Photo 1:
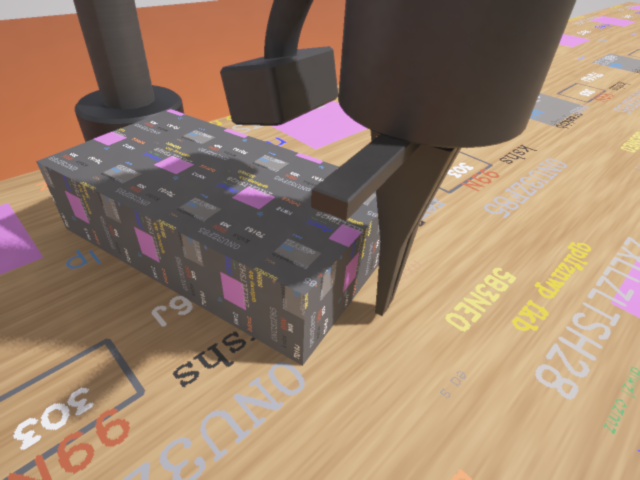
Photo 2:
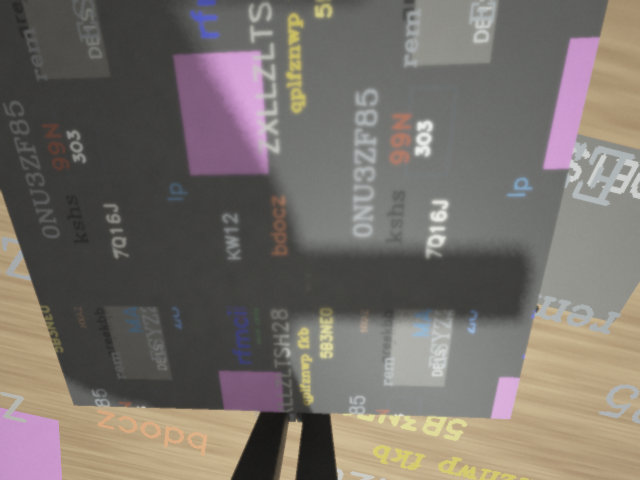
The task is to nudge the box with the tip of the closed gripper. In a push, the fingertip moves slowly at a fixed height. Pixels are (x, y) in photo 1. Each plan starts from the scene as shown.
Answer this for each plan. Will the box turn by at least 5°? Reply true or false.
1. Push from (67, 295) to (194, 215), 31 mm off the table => false
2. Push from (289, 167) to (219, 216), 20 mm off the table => false
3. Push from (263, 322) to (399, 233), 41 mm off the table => true
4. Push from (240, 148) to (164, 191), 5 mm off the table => true
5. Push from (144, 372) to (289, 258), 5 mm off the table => true
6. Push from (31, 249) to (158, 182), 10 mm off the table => true
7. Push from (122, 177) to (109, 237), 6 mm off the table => true
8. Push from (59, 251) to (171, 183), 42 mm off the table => true
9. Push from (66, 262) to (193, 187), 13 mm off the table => true
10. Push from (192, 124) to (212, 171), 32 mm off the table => true
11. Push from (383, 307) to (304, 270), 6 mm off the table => false
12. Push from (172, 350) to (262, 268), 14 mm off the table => true
